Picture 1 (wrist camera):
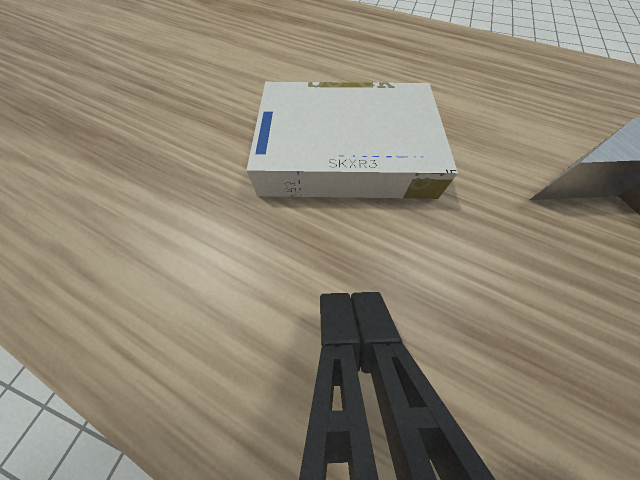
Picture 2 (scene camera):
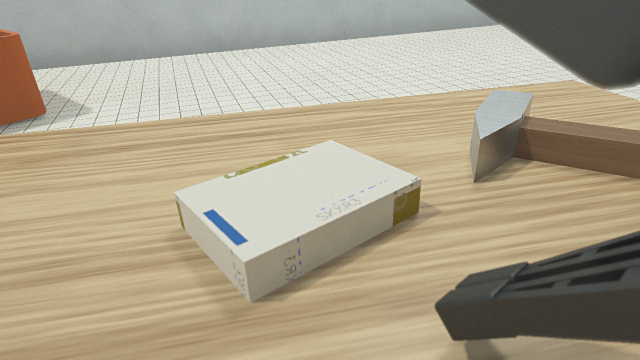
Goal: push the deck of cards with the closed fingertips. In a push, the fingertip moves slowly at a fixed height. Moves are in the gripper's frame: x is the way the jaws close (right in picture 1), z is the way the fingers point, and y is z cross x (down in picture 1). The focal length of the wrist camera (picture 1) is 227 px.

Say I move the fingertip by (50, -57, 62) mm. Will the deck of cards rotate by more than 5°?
Yes.
